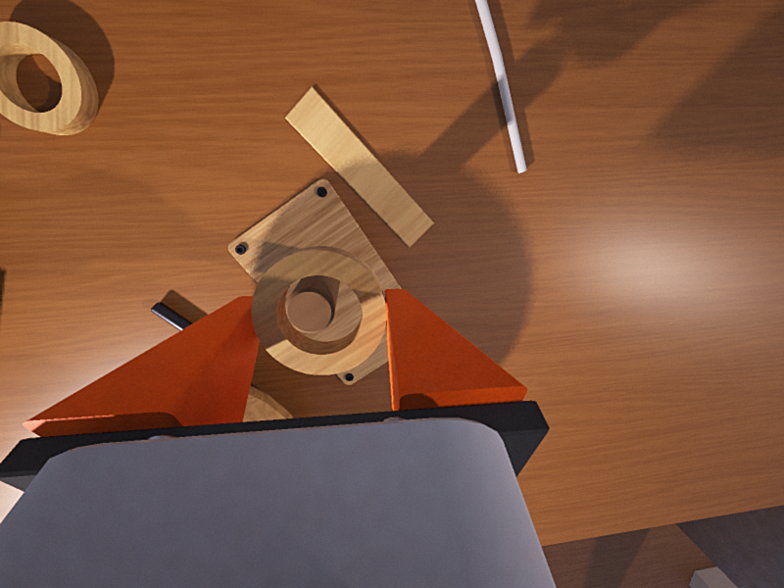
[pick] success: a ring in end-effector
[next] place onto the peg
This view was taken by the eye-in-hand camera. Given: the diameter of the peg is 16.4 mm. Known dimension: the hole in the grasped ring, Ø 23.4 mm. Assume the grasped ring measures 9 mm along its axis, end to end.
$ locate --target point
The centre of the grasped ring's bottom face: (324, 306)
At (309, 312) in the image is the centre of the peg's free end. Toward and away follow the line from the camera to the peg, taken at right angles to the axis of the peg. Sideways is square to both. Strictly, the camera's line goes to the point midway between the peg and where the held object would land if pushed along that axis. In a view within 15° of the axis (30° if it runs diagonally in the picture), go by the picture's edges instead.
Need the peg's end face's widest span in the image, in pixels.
44 px
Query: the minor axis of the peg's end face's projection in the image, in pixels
39 px
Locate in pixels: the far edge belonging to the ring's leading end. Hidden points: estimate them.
(306, 357)
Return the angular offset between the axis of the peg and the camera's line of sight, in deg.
22.8°
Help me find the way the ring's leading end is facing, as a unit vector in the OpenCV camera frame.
[-0.08, -0.29, 0.95]
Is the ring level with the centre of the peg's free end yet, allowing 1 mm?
no
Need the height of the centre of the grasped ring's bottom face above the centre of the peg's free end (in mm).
8.0 mm
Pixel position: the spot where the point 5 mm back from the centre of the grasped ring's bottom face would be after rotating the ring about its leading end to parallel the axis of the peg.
(323, 312)
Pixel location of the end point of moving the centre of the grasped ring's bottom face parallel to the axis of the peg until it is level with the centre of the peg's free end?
(327, 297)
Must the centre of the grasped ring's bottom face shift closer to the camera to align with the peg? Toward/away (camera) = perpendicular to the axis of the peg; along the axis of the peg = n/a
no
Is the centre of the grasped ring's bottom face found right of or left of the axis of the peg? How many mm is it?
right, 3.9 mm
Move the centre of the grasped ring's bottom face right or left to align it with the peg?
left
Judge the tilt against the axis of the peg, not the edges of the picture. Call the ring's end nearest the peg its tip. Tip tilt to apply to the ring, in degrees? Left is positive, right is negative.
+2.6°
